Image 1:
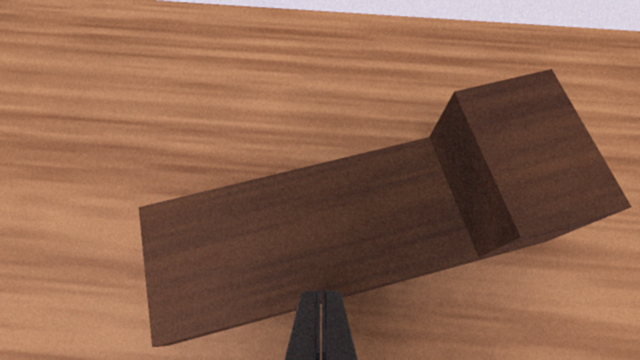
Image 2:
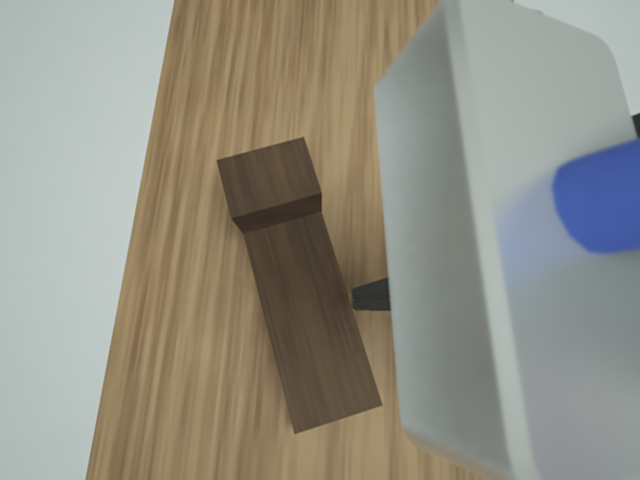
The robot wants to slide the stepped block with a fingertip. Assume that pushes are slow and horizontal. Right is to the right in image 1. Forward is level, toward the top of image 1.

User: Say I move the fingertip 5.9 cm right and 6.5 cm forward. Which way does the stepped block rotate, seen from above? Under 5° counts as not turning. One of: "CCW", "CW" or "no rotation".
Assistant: no rotation

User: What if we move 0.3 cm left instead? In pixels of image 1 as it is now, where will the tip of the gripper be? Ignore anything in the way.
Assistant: [310, 298]

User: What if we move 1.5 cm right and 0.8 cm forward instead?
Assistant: [372, 270]

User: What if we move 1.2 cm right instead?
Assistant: [363, 297]
